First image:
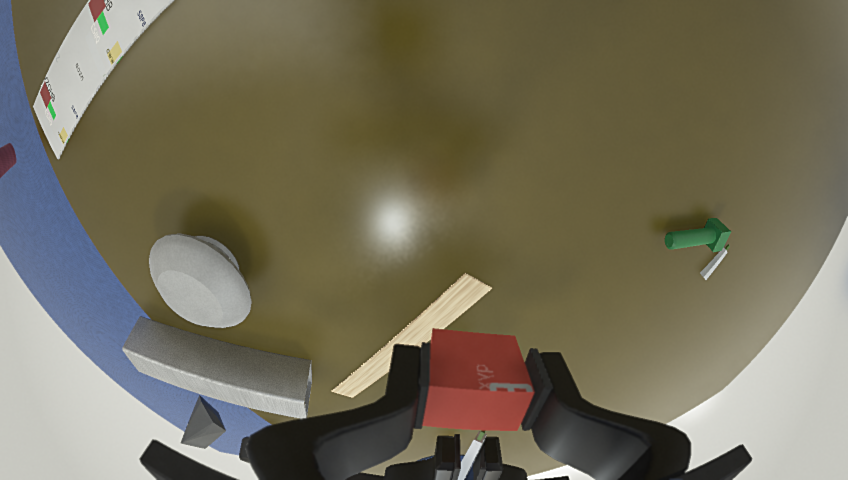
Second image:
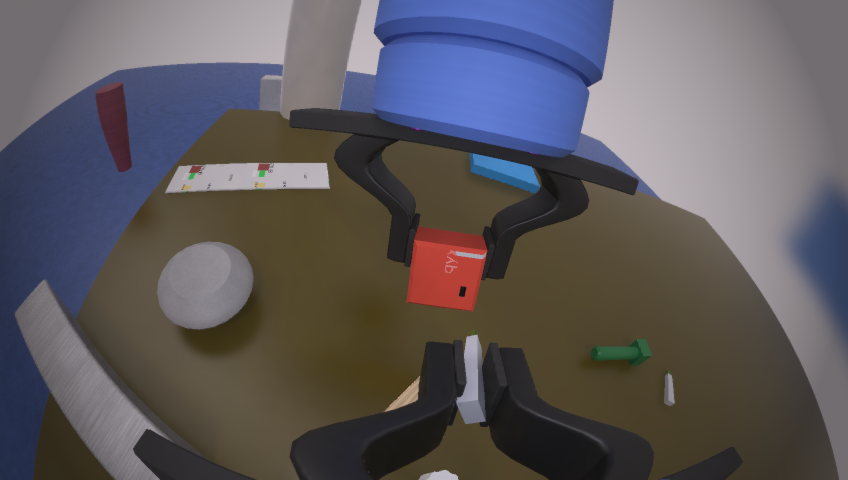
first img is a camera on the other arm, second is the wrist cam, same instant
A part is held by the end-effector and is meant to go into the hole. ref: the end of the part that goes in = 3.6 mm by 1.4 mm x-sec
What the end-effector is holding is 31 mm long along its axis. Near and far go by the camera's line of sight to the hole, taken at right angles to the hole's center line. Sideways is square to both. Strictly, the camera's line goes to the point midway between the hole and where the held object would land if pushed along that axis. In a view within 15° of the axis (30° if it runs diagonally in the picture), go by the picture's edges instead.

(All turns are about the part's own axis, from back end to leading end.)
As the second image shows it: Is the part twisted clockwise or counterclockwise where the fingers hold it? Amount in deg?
27° counterclockwise
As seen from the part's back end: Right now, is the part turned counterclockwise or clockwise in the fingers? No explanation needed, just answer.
counterclockwise
